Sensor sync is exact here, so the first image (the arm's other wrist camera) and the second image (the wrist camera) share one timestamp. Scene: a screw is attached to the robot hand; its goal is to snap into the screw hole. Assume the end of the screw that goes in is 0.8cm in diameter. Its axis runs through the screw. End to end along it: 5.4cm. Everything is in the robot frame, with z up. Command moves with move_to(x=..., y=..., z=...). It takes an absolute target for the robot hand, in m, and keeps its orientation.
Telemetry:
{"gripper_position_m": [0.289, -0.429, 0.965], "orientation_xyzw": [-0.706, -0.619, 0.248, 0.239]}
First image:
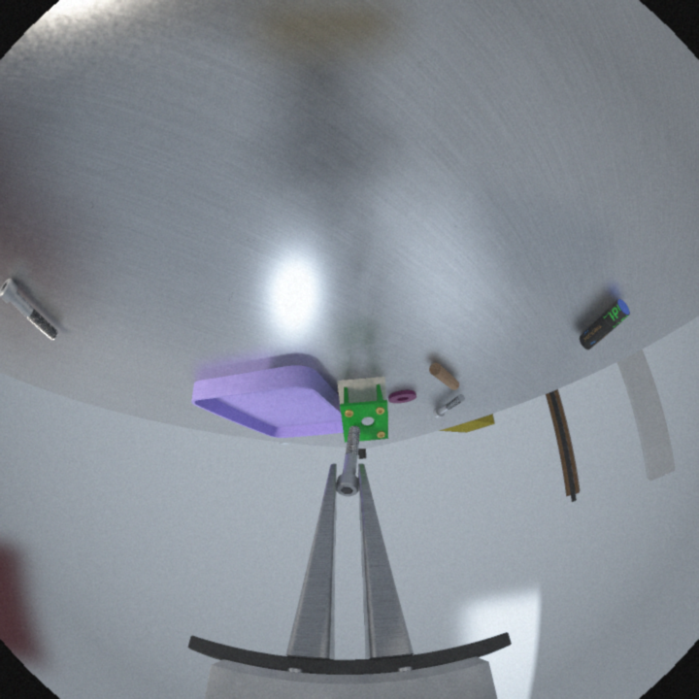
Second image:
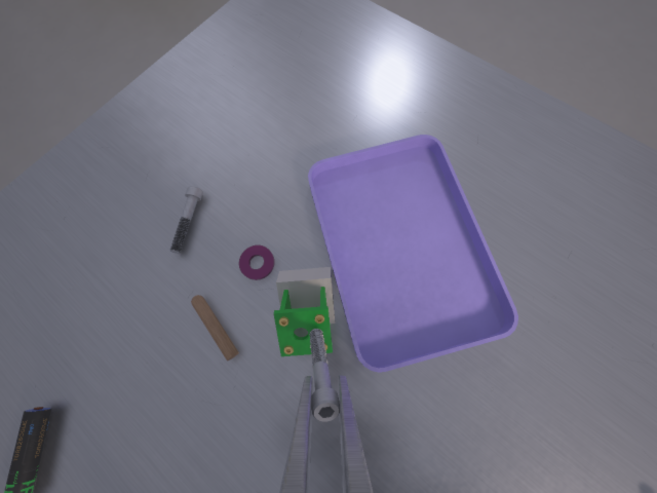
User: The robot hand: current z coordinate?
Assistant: 0.965
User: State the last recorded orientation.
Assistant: [-0.706, -0.619, 0.248, 0.239]
